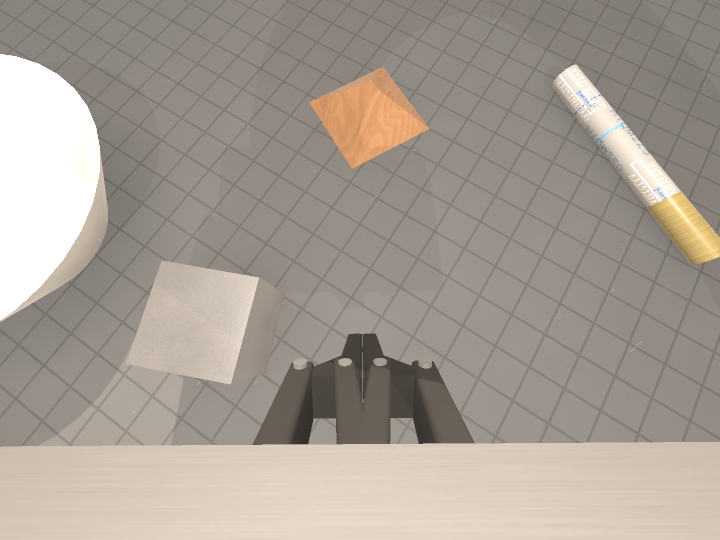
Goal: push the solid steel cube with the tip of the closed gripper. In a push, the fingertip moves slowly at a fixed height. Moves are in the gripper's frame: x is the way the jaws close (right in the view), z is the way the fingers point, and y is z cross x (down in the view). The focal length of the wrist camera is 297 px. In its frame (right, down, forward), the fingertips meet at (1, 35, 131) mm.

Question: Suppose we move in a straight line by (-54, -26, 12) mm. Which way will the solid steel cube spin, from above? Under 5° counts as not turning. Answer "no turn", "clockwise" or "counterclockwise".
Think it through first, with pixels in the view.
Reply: The push goes from (362, 350) to (244, 288).
In the view, it goes mostly left.
The center of mass is at (219, 322). Projected to the push's height, it's at (205, 320).
The push's line passes above the center of mass.
Pushing left, above the center of mass, turns it counterclockwise.
Answer: counterclockwise
